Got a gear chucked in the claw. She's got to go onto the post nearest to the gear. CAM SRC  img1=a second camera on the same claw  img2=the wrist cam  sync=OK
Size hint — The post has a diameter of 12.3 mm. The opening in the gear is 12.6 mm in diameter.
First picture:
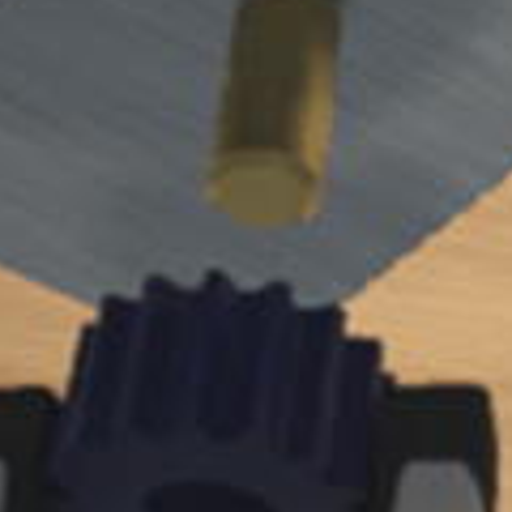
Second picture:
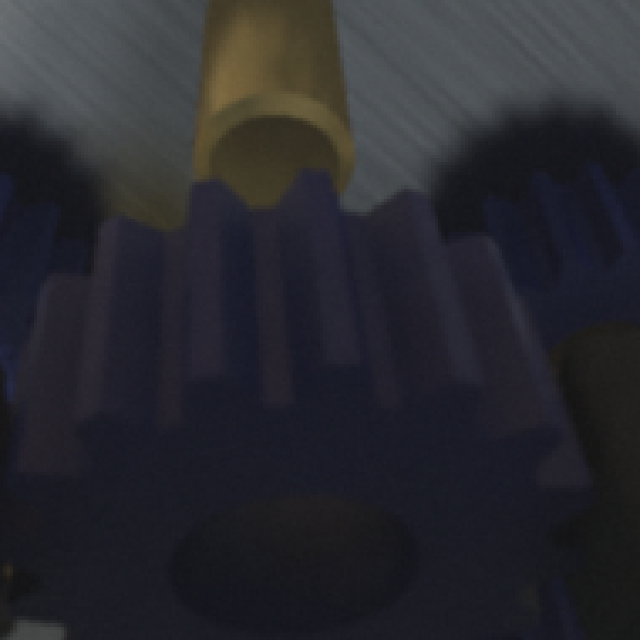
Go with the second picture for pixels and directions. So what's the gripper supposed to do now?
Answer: Tilt the gear's tail end 2° left, pivoting on its leading end. Shift the gear 0.9 mm towards the camera. Then push it straight on.
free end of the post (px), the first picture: (262, 197)
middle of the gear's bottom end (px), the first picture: (236, 370)
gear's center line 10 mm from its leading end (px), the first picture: (220, 462)
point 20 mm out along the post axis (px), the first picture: (240, 358)
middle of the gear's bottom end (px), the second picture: (279, 372)
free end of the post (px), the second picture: (274, 169)
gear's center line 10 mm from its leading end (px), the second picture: (288, 492)
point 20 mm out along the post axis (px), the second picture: (278, 341)
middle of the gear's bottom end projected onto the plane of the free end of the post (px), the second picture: (274, 179)
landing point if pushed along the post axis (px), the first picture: (259, 192)
